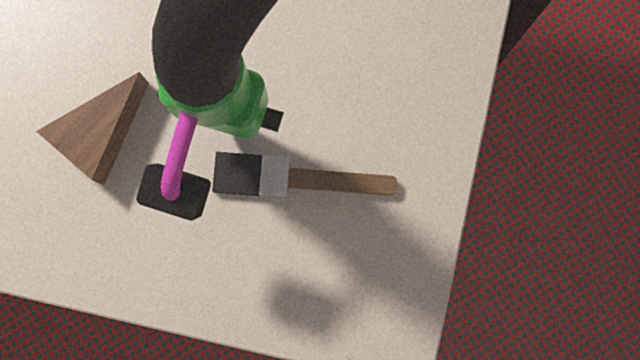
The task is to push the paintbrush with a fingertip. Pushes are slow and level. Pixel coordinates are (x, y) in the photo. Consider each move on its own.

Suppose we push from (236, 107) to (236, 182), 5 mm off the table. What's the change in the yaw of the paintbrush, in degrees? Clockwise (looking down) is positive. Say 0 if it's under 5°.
-19

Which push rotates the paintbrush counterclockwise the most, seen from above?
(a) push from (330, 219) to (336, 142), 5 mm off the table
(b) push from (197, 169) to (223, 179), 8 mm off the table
(a)

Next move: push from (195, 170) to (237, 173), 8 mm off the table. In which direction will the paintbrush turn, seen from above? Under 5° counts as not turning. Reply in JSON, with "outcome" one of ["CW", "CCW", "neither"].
{"outcome": "neither"}

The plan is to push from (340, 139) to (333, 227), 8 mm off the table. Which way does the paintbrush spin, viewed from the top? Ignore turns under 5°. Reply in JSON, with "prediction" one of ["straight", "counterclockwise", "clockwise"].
{"prediction": "clockwise"}

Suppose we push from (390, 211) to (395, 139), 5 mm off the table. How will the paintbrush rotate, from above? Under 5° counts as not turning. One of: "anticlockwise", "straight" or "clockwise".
anticlockwise

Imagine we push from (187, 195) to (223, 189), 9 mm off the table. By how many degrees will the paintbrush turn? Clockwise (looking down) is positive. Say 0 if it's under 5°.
0
